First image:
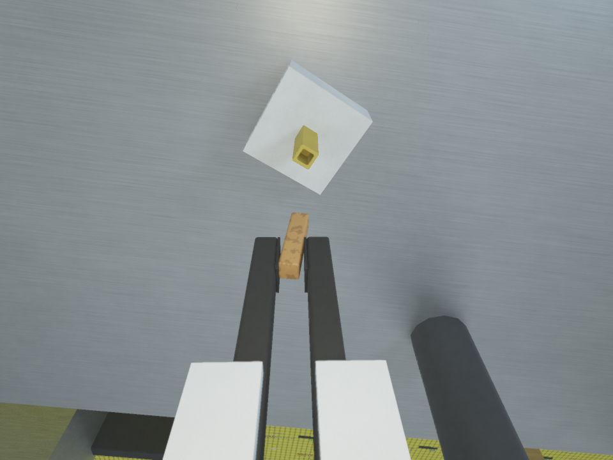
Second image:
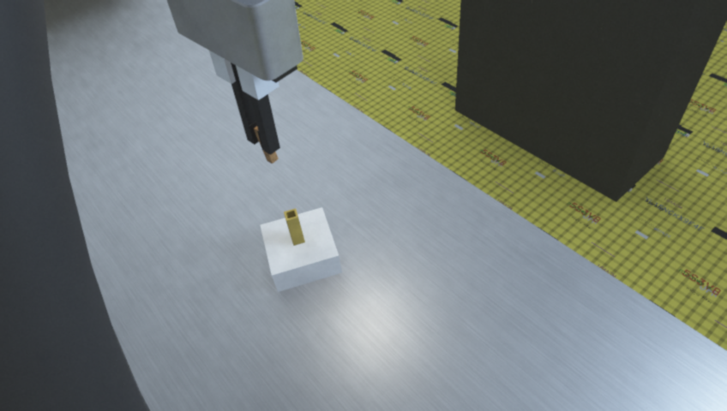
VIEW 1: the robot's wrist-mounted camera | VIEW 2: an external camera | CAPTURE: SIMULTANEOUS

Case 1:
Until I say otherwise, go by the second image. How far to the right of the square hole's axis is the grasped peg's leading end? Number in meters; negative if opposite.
-0.0025
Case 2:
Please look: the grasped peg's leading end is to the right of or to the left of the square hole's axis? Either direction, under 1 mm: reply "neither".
left
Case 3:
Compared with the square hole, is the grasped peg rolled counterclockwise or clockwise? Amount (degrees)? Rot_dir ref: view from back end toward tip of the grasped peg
counterclockwise, 31 degrees
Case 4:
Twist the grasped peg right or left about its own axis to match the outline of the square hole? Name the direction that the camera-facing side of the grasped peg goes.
left
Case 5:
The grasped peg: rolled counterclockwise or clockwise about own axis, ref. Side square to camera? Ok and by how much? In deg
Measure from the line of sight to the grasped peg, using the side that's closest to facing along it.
Can't tell exactly from this view: somewhere between 8 degrees counterclockwise and 46 degrees counterclockwise. A closer look or another angle would help.
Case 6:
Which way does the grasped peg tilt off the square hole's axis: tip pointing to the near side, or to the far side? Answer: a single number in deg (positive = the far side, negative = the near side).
-4
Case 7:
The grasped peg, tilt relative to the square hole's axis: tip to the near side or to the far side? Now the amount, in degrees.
near side, 4 degrees
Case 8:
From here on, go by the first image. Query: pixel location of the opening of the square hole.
(305, 157)
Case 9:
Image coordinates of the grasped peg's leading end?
(300, 219)
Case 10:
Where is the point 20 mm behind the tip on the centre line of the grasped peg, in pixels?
(295, 241)
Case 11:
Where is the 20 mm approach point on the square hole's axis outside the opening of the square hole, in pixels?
(304, 167)
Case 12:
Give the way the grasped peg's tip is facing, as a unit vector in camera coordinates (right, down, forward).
[0.11, -0.56, 0.82]
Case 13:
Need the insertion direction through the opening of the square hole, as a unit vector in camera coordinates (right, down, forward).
[0.02, -0.53, 0.85]
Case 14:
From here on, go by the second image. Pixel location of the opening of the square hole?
(290, 214)
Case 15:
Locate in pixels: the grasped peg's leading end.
(272, 160)
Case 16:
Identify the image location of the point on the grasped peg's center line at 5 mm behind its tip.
(271, 156)
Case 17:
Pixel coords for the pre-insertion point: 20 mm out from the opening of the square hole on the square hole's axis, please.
(287, 202)
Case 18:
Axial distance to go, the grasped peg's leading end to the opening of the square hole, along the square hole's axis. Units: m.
0.0875 m
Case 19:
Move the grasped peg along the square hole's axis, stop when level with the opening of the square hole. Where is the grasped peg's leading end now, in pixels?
(288, 214)
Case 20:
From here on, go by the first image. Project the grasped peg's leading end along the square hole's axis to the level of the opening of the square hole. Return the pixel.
(303, 159)
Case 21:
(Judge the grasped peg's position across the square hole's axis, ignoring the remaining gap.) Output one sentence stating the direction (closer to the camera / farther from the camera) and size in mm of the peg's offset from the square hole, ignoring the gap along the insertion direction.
The peg is 2.0 mm farther from the camera.
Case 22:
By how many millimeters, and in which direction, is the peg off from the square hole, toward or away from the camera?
2.0 mm away from the camera
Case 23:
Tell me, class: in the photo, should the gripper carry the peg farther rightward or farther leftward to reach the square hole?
It should carry it farther rightward.
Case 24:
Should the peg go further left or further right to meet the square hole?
right
